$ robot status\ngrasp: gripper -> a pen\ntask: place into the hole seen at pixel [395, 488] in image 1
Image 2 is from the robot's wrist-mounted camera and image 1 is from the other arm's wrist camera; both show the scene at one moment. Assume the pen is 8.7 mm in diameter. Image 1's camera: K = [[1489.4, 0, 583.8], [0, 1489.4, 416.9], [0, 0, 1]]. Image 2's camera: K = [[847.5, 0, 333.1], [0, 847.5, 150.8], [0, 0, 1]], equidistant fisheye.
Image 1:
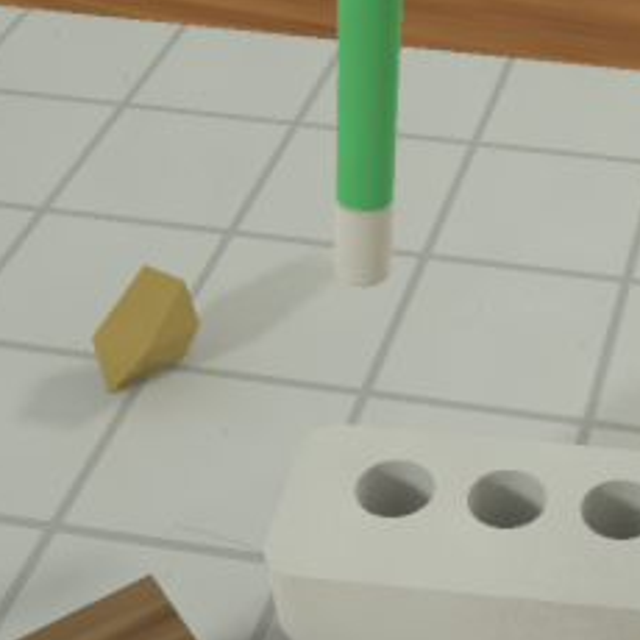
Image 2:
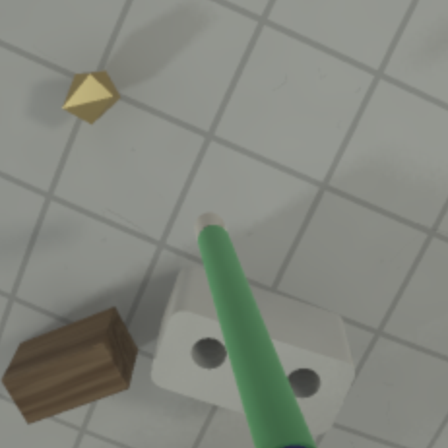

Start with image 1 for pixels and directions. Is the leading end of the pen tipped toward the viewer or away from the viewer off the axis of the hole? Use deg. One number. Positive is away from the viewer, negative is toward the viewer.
-4.2
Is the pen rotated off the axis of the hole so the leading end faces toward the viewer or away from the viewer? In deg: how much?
toward, 4.2 deg
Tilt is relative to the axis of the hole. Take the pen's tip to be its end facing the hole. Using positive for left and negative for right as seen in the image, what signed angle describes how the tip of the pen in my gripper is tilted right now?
7.5°
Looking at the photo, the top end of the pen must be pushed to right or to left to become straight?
left
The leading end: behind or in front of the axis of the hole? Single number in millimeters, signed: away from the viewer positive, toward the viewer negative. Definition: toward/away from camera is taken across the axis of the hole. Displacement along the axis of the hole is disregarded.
43.1
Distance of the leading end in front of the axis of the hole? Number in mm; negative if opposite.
-43.1
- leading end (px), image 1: [362, 275]
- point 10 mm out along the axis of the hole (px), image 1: [388, 436]
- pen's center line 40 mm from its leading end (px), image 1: [369, 35]
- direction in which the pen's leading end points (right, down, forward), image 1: [-0.12, 0.78, 0.62]
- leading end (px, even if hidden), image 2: [209, 226]
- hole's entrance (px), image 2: [208, 353]
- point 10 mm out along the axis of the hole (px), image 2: [207, 369]
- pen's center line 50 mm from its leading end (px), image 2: [228, 284]
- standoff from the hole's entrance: 3.7 mm
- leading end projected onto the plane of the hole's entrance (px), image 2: [209, 221]
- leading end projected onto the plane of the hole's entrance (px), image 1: [364, 293]
